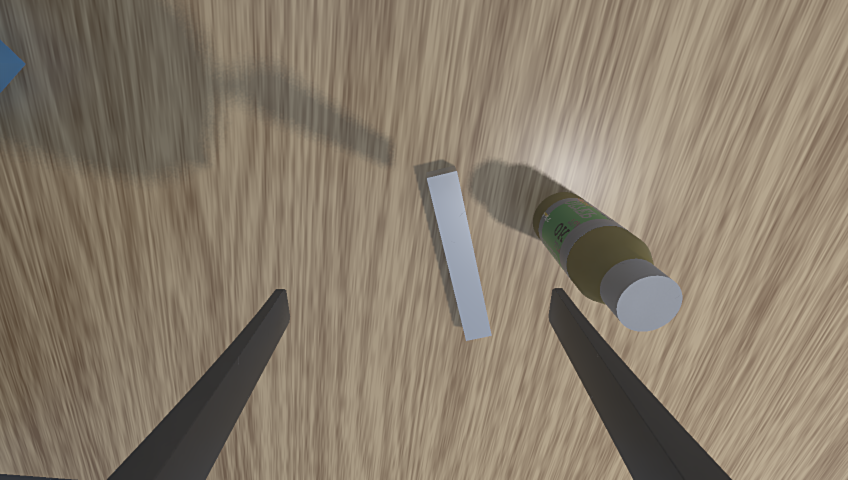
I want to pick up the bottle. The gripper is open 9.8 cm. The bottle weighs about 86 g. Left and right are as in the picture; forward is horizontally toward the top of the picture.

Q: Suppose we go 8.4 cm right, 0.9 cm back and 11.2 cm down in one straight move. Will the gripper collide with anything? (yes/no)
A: yes
